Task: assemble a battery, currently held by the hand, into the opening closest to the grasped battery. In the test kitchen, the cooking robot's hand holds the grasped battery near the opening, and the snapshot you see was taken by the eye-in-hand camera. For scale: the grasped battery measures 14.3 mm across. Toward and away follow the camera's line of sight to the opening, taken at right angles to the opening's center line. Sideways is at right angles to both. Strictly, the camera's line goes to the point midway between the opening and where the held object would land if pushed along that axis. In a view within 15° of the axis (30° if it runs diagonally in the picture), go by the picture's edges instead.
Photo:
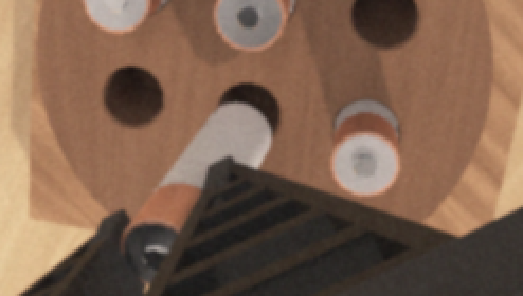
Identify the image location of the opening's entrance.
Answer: [247, 114]

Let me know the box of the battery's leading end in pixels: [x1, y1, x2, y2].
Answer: [208, 102, 271, 162]

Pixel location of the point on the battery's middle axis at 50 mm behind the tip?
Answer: [158, 256]

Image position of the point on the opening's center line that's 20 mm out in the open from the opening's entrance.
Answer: [234, 144]

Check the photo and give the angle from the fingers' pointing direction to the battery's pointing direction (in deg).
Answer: 16.8°

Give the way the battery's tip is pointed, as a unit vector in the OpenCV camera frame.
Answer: [0.32, -0.45, 0.83]

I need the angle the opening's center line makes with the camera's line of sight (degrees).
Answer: 19.9°

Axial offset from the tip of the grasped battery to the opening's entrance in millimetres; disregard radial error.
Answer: 13.1 mm

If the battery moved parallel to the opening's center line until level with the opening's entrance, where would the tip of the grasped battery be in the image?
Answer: [247, 113]

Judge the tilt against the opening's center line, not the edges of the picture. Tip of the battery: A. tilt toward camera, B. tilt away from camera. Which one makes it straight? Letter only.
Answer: B

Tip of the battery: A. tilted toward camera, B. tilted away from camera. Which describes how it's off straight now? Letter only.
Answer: A

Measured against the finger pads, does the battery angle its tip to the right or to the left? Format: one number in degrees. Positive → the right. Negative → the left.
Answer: +16.6

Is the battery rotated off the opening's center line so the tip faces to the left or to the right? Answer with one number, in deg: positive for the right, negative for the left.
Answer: +4.9

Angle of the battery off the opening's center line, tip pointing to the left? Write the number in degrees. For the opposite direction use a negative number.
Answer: -4.9
